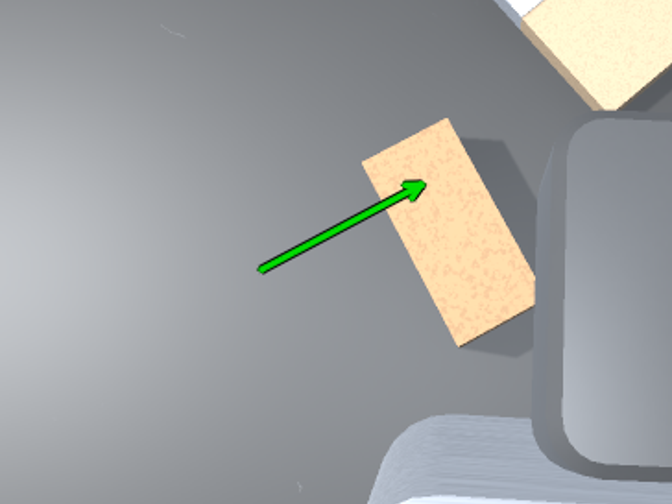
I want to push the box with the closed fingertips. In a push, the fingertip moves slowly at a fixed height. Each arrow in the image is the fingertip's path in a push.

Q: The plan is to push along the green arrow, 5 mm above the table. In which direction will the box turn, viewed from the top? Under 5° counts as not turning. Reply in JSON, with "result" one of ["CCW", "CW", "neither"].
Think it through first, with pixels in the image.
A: The push goes from (261, 269) to (421, 184).
In the image, it goes mostly right.
The center of mass is at (453, 234). Projected to the push's height, it's at (454, 238).
The push's line passes above the center of mass.
Pushing right, above the center of mass, turns it clockwise.
Answer: {"result": "CW"}
